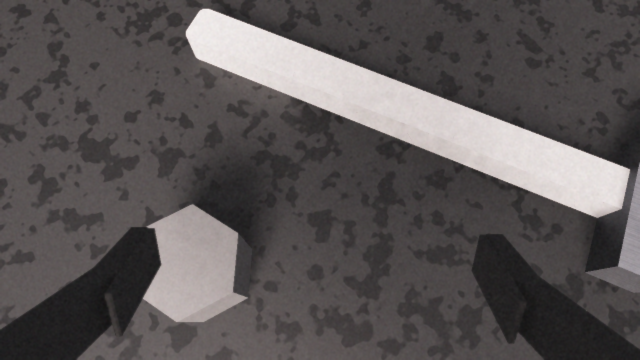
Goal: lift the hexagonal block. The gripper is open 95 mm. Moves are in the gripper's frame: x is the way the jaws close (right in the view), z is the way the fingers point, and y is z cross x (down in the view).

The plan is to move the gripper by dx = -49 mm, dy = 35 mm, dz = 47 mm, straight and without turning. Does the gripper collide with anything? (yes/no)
no

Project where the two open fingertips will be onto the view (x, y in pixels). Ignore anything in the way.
[95, 248] and [313, 252]

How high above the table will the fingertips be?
24 mm
